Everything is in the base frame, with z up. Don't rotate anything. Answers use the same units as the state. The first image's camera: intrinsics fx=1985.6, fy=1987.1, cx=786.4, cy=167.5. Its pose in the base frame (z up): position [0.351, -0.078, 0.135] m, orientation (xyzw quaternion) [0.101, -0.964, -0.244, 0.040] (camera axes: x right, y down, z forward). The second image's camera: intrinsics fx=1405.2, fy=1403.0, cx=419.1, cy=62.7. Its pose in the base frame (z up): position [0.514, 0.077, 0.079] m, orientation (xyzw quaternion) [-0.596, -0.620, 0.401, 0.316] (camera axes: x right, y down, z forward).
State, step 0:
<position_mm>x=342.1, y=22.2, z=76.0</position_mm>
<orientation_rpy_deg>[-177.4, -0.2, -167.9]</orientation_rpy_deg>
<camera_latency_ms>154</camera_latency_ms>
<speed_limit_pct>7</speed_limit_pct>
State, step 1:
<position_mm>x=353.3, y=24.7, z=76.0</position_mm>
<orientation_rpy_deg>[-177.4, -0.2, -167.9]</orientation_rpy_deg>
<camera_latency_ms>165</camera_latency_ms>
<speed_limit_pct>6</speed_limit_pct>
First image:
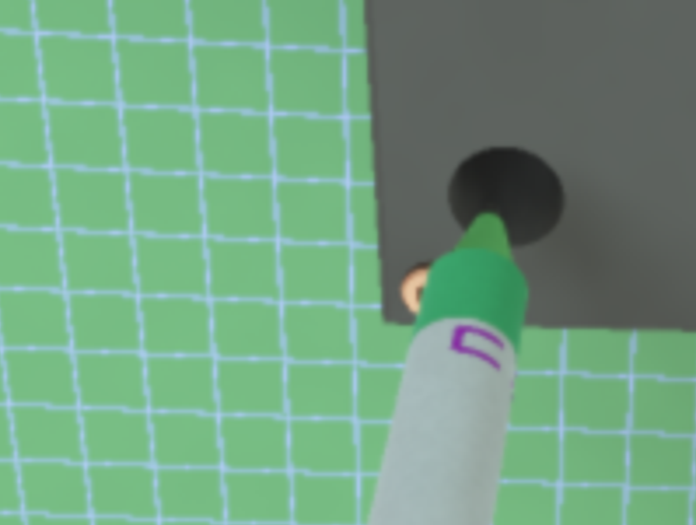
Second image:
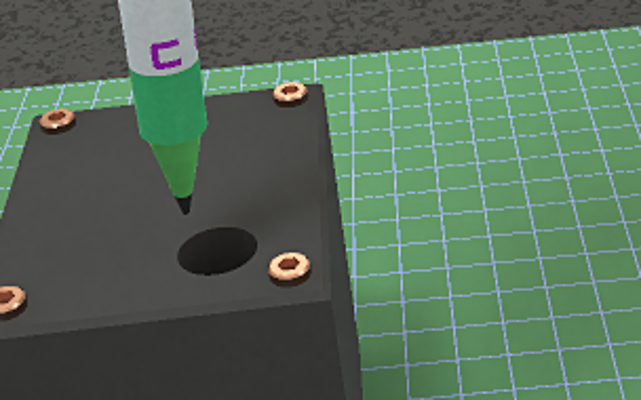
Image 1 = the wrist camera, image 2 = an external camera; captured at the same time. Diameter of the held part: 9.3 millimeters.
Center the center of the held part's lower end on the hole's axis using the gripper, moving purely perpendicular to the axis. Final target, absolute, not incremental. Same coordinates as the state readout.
x=352.2, y=27.8, z=76.0

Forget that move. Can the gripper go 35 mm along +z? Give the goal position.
x=353.3, y=24.7, z=111.0
